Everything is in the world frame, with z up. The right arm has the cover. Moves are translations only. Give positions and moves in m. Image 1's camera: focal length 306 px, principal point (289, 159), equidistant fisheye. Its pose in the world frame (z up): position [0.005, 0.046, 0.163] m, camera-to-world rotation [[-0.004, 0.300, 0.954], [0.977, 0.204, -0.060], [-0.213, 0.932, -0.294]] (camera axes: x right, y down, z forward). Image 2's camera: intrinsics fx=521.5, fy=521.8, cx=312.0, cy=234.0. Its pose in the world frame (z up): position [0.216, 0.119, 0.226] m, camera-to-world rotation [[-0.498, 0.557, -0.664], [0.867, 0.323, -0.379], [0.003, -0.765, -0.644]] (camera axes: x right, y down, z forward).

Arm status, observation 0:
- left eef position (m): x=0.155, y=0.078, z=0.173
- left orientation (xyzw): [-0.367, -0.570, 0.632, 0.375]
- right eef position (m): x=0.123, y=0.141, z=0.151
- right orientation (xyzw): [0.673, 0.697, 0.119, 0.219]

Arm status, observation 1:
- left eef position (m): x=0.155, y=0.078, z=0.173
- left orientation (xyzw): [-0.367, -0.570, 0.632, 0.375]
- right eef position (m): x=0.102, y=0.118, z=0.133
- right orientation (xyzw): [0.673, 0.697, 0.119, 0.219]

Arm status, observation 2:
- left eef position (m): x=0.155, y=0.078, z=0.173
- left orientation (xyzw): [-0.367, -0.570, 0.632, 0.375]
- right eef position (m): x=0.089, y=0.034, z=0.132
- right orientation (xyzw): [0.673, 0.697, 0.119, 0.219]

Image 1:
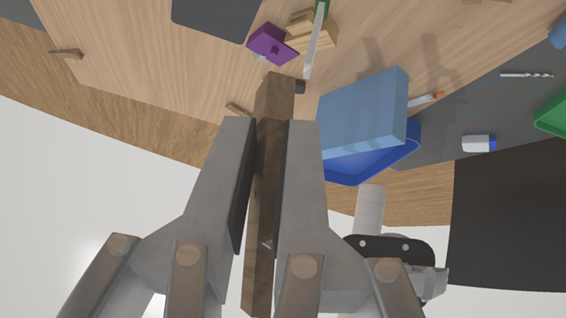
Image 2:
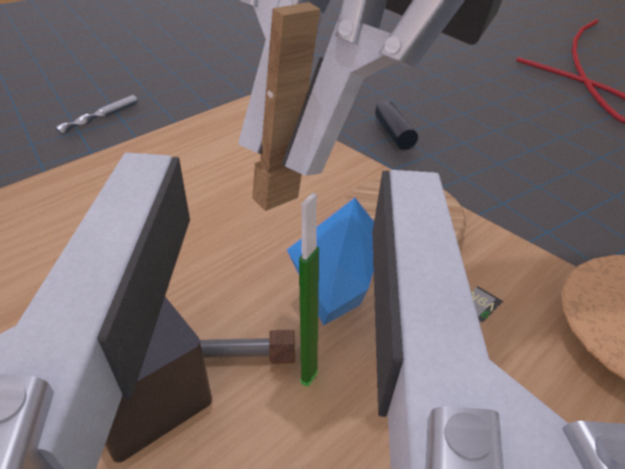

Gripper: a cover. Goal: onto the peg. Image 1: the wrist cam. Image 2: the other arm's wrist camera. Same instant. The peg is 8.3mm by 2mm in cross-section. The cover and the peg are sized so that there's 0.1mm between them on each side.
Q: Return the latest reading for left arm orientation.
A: [-0.367, -0.570, 0.632, 0.375]
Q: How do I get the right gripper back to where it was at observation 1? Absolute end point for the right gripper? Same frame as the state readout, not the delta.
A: x=0.102, y=0.118, z=0.133
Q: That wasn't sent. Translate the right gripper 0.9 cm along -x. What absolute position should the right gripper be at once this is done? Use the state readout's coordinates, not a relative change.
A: x=0.080, y=0.034, z=0.132
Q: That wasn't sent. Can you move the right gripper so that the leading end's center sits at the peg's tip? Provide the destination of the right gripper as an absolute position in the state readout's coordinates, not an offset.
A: x=0.081, y=0.044, z=0.130
